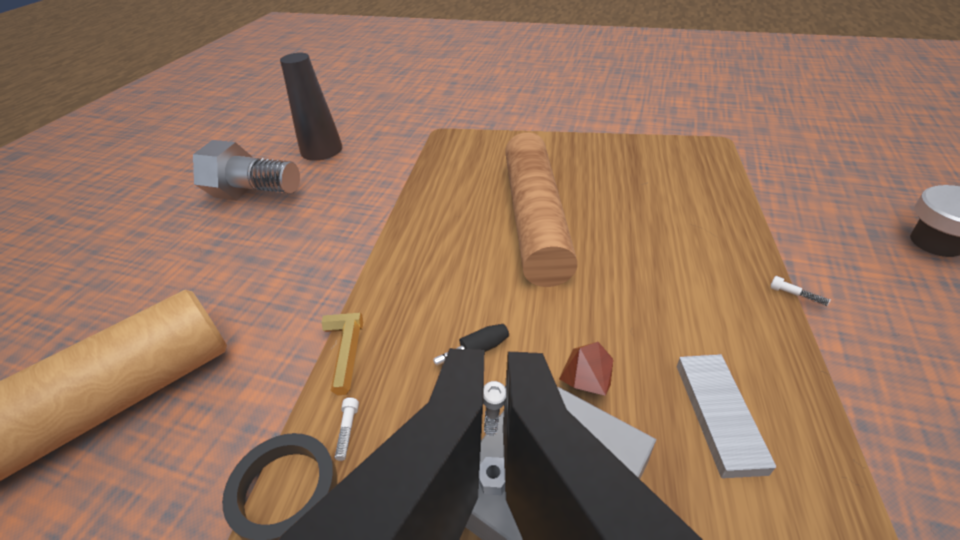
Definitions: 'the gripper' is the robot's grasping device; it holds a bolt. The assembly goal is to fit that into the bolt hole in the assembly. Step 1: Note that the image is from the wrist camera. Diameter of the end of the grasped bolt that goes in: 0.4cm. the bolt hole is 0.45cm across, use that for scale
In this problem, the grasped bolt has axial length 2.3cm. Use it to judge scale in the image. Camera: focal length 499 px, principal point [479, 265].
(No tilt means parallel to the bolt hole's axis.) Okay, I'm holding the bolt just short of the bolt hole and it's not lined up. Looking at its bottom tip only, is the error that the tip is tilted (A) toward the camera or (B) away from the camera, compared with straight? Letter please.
B
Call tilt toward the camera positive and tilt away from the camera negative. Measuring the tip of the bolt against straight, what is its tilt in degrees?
-7°
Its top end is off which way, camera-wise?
Toward the camera.
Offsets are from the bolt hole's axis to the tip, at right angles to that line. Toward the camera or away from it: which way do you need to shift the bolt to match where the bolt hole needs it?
Toward
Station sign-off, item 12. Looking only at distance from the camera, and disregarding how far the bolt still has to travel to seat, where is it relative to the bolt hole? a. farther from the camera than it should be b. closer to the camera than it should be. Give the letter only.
a
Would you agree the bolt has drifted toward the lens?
No
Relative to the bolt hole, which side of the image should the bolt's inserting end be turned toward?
Right
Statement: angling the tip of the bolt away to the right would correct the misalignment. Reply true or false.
true
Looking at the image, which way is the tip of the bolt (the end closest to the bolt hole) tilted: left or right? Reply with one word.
left
